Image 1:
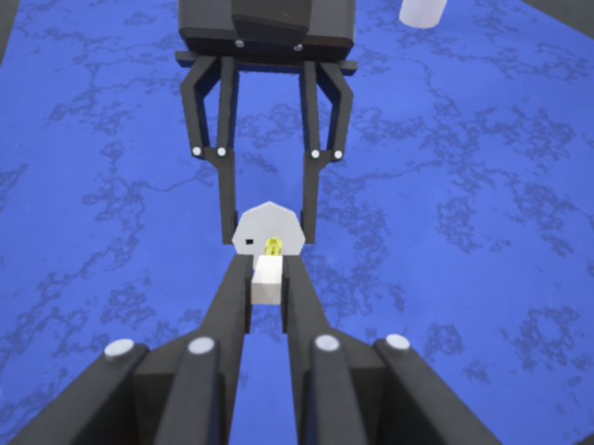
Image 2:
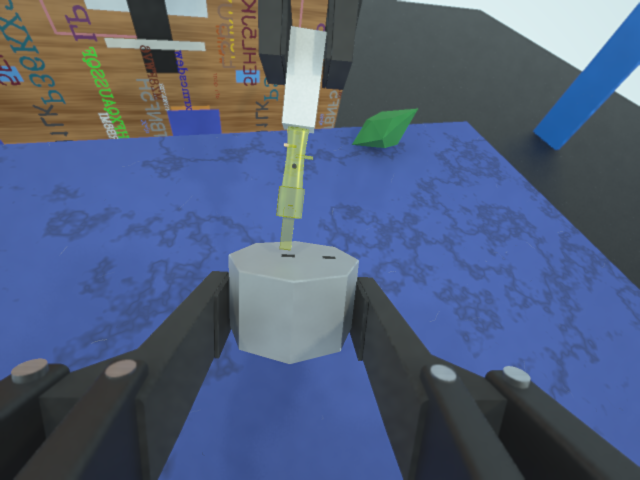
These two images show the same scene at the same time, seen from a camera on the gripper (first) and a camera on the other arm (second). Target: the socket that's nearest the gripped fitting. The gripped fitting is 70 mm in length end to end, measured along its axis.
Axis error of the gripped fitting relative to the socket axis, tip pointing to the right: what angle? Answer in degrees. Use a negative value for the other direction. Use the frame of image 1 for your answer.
4

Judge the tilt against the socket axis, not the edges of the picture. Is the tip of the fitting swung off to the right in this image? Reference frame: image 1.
Yes.

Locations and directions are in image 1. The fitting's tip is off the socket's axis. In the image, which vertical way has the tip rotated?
Up

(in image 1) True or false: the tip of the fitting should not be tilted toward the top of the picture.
True

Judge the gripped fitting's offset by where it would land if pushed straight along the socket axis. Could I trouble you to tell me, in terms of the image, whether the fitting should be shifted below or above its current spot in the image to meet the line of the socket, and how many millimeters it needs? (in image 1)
Below, 3 mm

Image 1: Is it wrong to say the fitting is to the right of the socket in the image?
No

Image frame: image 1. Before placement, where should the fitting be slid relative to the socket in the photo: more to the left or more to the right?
It should be slid more to the left.

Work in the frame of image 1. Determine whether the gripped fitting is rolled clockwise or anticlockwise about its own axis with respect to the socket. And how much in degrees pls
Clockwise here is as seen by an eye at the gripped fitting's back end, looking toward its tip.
Unclear from this view: somewhere between 7 deg clockwise and 32 deg anticlockwise. I'd look again from closer, or from another side.

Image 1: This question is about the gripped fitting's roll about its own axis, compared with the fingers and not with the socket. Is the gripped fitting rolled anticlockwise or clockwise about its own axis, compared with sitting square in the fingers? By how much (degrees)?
Can't tell exactly from this view: somewhere between 29 deg clockwise and 10 deg anticlockwise. I'd look again from closer, or from another side.
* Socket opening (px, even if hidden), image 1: (273, 241)
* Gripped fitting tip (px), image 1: (274, 238)
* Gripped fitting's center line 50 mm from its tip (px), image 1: (269, 271)
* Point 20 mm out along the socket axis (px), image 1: (273, 248)
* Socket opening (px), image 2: (288, 255)
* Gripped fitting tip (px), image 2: (285, 249)
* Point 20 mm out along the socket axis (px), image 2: (290, 200)
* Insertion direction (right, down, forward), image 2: [-0.07, 0.97, 0.24]
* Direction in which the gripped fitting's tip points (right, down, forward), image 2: [-0.12, 0.99, 0.12]
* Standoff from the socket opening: 3 mm
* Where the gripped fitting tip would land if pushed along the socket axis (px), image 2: (284, 257)
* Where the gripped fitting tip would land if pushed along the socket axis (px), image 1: (274, 237)

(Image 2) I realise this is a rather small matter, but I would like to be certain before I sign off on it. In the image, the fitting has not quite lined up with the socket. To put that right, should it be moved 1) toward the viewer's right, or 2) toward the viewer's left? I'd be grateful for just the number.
1

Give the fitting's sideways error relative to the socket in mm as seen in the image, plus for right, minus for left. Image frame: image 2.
-1 mm

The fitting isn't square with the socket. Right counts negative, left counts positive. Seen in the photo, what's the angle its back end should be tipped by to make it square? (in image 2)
4°

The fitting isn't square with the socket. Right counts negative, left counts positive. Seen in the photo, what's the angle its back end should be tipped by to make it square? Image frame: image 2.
4°
